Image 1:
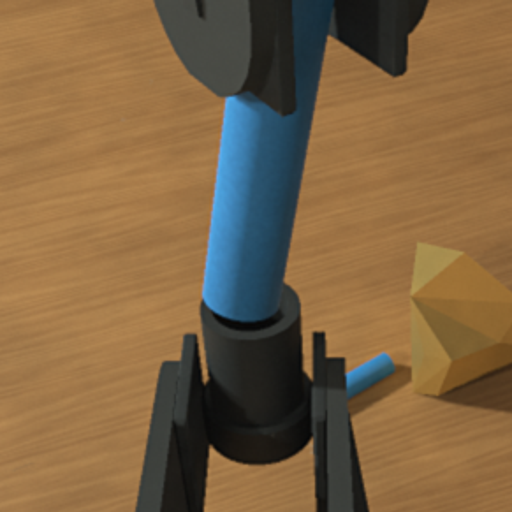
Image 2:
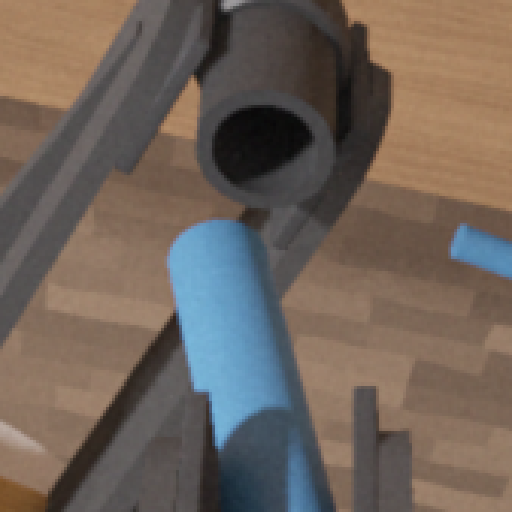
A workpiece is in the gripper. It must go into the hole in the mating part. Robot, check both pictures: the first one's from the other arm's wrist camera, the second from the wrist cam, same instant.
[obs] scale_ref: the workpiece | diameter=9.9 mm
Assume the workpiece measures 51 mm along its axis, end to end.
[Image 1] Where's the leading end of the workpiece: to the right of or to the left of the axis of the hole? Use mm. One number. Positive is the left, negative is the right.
1
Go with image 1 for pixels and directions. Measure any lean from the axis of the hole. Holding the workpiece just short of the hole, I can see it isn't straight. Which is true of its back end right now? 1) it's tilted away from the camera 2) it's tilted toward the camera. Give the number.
1
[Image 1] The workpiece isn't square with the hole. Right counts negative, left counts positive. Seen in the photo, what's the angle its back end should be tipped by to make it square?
12°
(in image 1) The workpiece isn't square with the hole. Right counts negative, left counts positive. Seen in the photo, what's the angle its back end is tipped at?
-12°
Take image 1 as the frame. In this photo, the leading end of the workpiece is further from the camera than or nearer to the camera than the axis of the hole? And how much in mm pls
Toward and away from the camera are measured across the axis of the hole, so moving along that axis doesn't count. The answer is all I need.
nearer, 9 mm
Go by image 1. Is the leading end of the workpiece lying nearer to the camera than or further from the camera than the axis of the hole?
nearer
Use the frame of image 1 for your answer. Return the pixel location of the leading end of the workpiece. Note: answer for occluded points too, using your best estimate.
[241, 297]
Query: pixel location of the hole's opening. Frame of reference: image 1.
[250, 306]
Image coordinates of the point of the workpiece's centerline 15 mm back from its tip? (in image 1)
[257, 194]
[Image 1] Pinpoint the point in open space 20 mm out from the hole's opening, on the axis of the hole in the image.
[239, 182]
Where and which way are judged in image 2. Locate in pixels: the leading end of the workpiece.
[217, 259]
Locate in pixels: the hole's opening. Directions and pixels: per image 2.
[265, 151]
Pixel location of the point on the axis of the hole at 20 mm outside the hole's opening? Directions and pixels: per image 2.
[256, 271]
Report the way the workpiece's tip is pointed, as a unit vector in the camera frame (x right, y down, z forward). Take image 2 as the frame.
[-0.24, -0.72, 0.65]
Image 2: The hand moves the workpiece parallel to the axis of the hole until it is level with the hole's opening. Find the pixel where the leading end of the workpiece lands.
[222, 210]
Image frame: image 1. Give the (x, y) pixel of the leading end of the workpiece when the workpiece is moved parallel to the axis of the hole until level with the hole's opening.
[246, 347]
